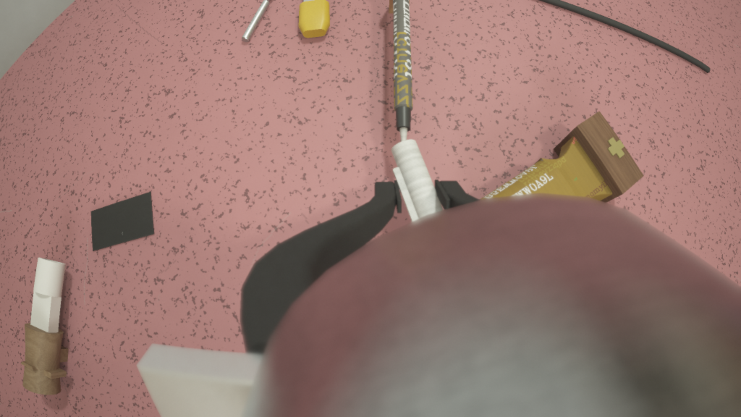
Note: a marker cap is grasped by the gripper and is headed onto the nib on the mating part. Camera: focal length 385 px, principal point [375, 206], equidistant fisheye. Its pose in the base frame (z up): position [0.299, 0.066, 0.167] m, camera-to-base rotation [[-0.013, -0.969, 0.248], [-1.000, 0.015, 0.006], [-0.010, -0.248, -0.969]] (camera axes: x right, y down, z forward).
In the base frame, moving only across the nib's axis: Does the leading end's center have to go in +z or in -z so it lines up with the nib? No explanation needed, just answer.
-z
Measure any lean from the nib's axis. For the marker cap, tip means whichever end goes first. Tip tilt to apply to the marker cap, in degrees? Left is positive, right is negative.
-20°
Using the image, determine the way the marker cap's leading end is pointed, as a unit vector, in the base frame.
[0.95, 0.32, 0.02]
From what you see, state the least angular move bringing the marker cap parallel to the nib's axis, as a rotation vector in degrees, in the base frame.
[0, 1, -20]
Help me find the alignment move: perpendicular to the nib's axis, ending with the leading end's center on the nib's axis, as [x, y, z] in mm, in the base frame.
[0.0, -0.3, -2.5]
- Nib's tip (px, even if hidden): [403, 142]
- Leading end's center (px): [403, 145]
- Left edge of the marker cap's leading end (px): [391, 149]
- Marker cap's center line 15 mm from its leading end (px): [416, 179]
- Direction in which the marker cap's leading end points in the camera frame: [-0.33, -0.92, 0.22]
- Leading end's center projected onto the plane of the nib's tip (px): [403, 139]
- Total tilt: 20 degrees
